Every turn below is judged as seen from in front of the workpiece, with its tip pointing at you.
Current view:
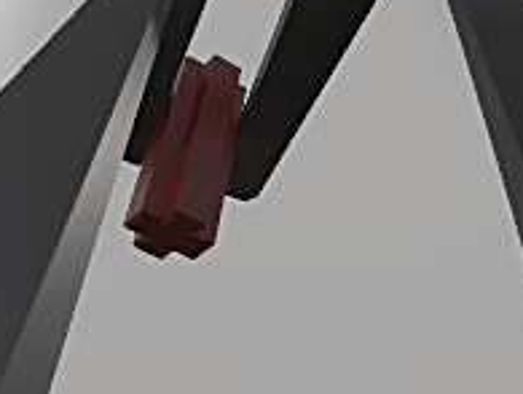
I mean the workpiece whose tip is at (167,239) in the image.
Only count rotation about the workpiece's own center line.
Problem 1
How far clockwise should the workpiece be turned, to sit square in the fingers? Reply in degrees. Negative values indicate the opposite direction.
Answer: -13
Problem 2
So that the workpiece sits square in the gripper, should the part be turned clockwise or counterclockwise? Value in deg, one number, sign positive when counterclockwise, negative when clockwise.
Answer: 13
